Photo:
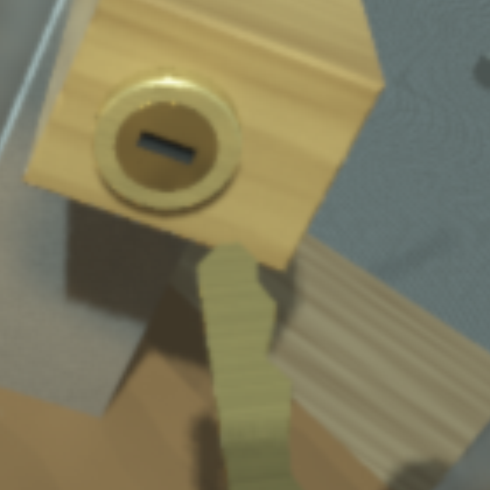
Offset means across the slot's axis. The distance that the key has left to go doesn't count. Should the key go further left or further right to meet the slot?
left
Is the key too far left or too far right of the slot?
right
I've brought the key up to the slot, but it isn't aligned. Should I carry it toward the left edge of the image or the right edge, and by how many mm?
The left edge, 7 mm
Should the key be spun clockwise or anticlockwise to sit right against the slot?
clockwise
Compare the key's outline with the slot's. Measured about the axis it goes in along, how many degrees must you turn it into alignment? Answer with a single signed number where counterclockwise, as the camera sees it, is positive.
-24 degrees
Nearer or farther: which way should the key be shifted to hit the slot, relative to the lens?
Farther
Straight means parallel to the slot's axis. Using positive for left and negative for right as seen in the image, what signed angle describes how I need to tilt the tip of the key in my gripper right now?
-6°
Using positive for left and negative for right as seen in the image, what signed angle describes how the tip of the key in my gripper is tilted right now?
6°
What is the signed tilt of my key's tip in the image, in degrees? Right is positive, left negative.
-6°
